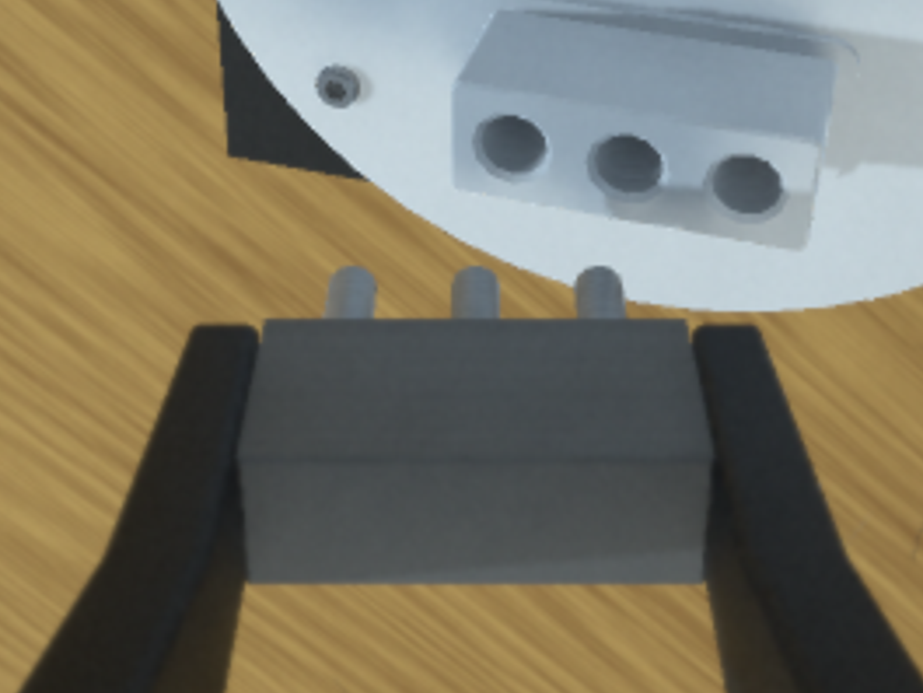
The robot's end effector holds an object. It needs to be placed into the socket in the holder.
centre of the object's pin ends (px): x=475, y=286
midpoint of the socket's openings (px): x=627, y=168
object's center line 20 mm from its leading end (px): x=475, y=410
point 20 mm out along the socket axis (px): x=583, y=285
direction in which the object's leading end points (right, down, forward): [0.00, -0.47, 0.88]
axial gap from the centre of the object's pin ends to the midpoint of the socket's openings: 14.3 mm
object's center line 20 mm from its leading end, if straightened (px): x=413, y=420
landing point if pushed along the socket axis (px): x=512, y=205
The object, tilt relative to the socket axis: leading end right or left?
left
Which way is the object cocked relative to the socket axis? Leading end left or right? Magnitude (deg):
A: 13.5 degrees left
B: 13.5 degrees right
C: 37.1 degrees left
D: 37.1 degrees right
A
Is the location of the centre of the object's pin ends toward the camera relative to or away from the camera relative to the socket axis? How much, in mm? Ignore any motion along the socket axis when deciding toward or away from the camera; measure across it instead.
10.0 mm away
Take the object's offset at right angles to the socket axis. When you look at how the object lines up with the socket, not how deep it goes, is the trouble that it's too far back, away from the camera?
Yes
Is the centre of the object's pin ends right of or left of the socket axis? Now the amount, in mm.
9.4 mm left
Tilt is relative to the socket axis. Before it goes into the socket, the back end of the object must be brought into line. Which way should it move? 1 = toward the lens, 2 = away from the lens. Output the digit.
2
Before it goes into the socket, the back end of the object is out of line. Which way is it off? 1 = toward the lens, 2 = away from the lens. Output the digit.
1
